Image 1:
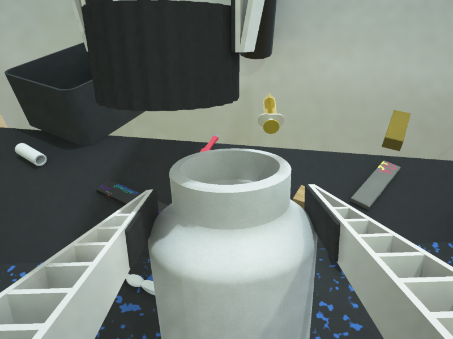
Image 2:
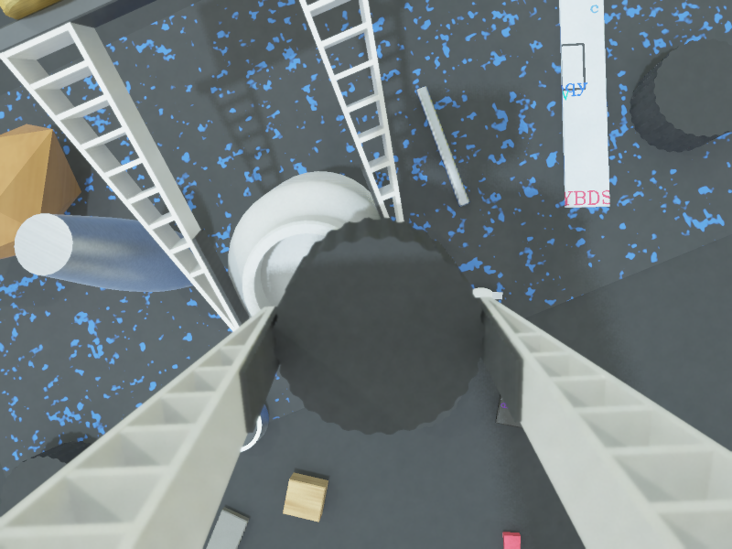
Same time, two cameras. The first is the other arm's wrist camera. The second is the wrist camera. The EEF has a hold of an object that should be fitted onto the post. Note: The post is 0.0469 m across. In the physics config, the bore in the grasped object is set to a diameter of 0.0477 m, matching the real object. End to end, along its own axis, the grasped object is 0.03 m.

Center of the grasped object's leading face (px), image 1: (169, 97)
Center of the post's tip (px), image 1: (229, 165)
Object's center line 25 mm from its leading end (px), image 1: (165, 25)
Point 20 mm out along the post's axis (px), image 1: (228, 114)
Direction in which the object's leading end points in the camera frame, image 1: [0.00, 0.93, 0.37]
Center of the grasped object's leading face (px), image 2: (376, 303)
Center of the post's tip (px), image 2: (308, 287)
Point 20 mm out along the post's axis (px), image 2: (303, 305)
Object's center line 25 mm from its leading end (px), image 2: (378, 333)
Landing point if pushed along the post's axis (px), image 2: (373, 280)
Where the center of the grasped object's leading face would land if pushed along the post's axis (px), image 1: (176, 161)
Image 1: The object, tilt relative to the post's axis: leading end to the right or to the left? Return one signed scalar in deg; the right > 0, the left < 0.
-2
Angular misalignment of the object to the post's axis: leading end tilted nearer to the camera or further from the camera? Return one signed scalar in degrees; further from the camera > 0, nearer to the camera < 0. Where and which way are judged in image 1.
1
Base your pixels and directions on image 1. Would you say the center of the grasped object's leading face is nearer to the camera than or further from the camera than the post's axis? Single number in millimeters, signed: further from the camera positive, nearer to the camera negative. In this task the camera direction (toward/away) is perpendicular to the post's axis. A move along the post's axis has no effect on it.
8.0
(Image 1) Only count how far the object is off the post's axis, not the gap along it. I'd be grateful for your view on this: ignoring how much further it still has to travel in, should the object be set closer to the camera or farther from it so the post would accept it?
closer
